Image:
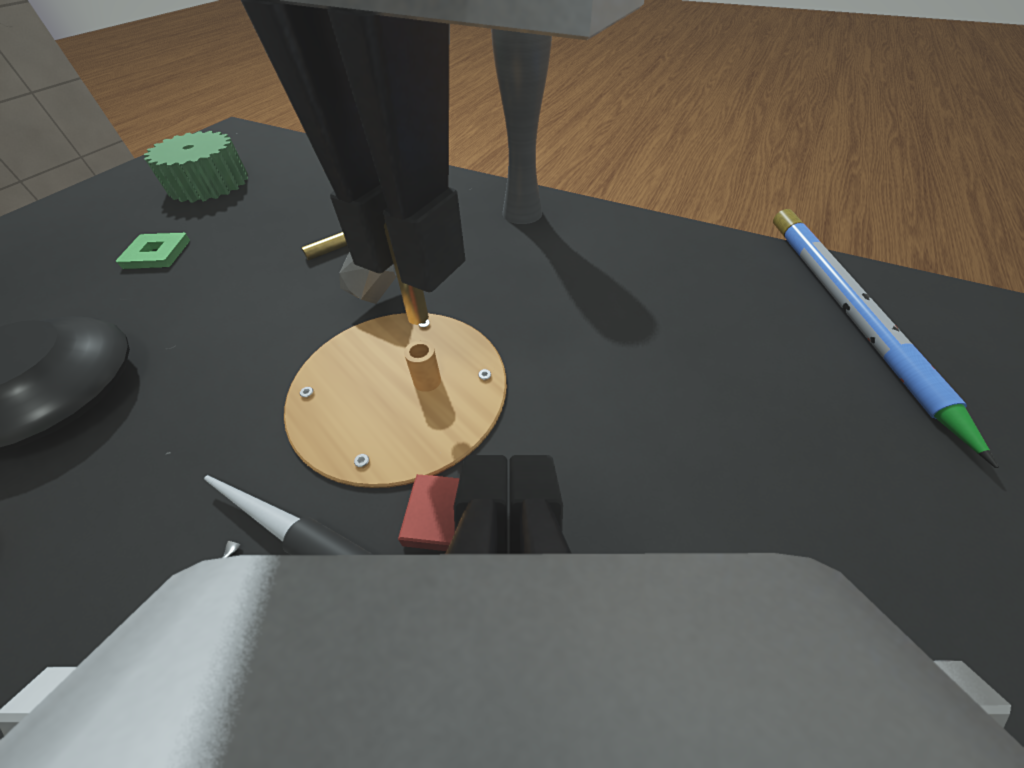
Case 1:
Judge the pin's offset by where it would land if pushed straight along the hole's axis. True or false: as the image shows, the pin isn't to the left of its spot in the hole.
True
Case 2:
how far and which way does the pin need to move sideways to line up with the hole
2 mm left
